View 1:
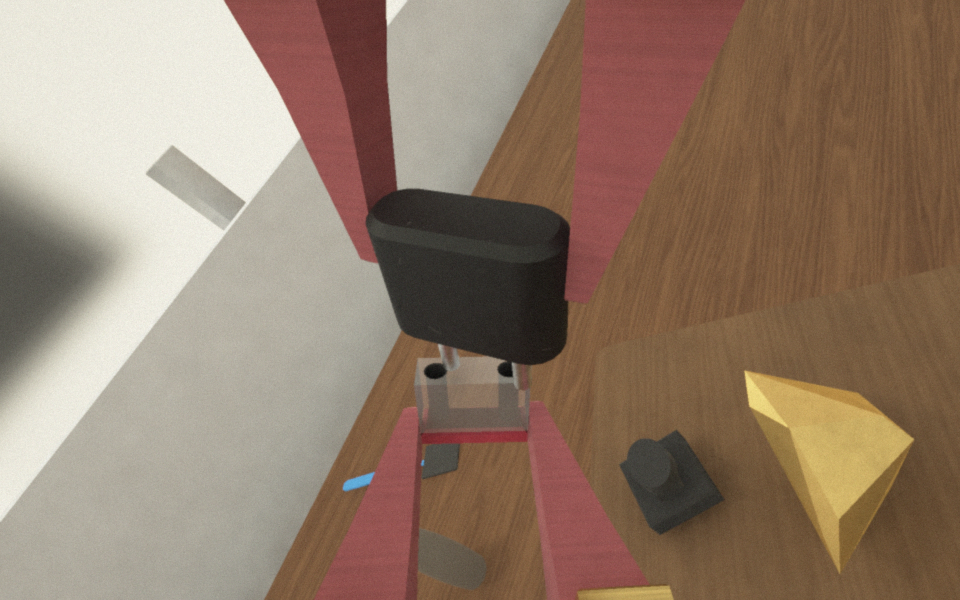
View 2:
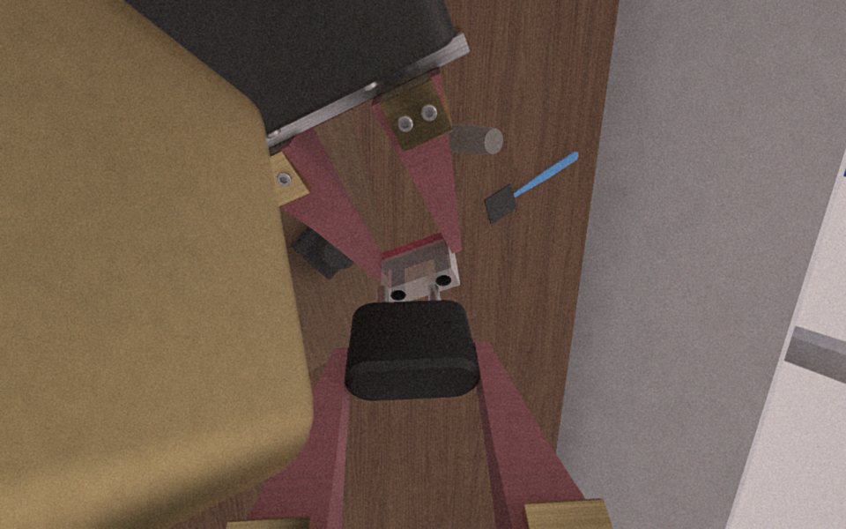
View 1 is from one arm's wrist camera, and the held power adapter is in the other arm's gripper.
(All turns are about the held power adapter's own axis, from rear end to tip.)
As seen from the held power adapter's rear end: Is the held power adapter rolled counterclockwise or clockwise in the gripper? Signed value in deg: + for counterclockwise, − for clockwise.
-1.1

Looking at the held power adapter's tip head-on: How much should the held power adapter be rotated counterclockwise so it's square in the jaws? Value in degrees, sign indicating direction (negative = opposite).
-1.1
